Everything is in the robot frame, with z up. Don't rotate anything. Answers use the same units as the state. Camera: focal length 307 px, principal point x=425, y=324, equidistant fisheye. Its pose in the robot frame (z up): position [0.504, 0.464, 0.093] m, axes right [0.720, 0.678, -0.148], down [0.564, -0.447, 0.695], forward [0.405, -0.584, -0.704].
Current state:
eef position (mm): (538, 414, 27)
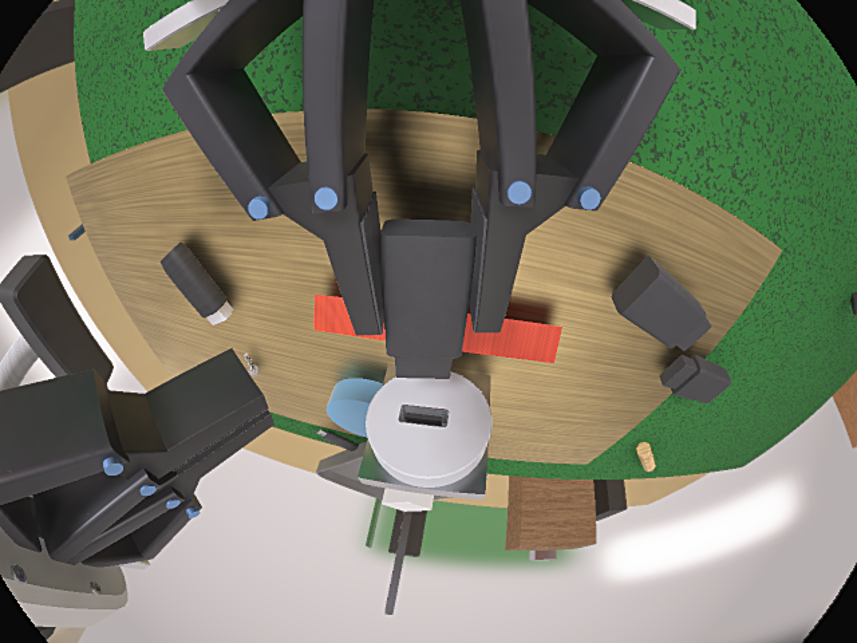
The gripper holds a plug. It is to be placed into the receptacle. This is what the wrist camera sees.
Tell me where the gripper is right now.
(538, 414, 27)
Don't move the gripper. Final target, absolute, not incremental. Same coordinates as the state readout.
(538, 414, 27)
